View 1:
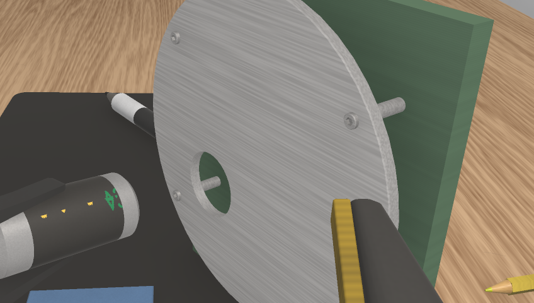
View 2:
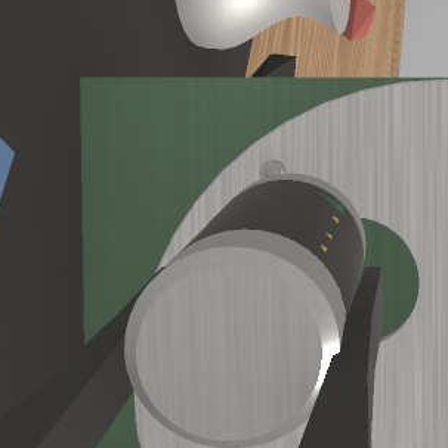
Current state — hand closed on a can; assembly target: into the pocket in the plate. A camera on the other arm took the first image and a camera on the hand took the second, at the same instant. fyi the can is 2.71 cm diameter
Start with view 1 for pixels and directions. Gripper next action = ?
Tilt the can's rear end 2° down in the image and 7° away from the camera, pivoting on its leading end. Shift the can 4.5 mm down in the image and 14.7 mm towards the camera. Then guide it straight in.
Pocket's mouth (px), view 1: (209, 184)
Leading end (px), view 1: (123, 203)
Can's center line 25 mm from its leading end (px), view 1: (68, 219)
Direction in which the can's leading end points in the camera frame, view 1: [0.69, -0.19, 0.69]
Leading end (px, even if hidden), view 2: (292, 243)
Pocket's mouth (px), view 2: (352, 282)
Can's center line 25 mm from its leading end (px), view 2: (271, 281)
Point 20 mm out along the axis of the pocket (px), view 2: (334, 303)
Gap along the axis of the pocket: 33.6 mm
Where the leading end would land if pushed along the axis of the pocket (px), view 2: (330, 217)
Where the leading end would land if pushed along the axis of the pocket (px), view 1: (190, 180)
